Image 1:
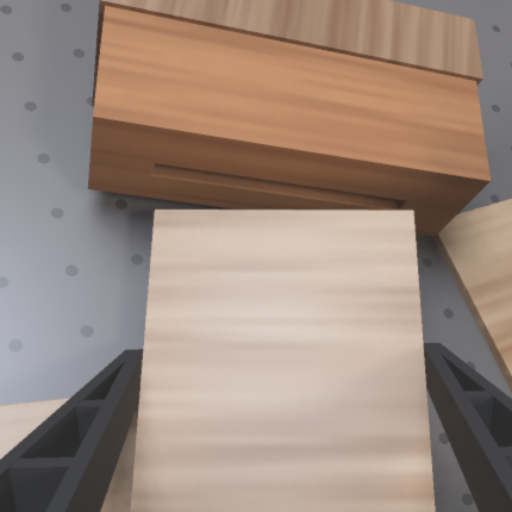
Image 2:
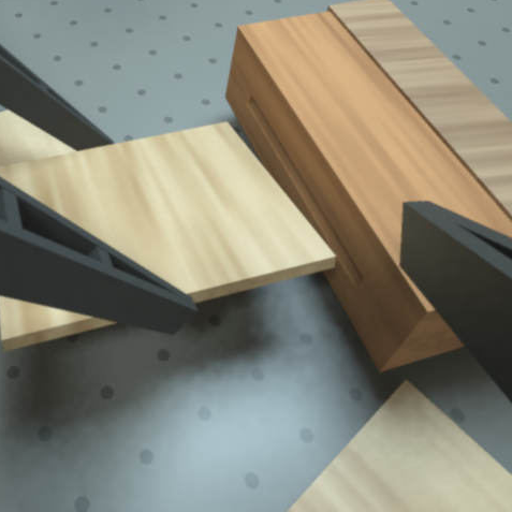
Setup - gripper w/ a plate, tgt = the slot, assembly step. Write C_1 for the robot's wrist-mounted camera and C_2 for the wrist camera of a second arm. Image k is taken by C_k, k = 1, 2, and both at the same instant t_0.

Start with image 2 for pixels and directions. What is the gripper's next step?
Turn the plate 16° clockwise, as seen from its rear end. Then slide it straight in.
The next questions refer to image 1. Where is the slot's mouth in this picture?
(283, 188)
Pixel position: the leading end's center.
(284, 212)
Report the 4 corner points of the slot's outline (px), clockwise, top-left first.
(154, 164), (405, 201), (397, 210), (152, 175)
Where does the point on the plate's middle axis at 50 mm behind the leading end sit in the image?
(283, 410)
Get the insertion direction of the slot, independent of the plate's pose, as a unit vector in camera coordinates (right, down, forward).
[-0.02, -0.92, 0.39]
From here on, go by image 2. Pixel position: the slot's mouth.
(296, 177)
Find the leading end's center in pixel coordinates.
(272, 182)
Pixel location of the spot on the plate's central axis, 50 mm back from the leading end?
(91, 222)
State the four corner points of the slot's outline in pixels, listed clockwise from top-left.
(249, 92), (361, 276), (355, 286), (247, 103)
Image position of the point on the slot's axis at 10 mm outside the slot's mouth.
(262, 185)
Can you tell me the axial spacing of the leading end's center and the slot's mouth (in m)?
0.0071 m
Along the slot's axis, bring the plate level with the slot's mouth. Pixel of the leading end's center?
(296, 177)
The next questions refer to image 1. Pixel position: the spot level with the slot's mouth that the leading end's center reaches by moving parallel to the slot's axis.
(283, 188)
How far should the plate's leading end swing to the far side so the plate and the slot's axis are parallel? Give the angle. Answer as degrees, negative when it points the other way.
1
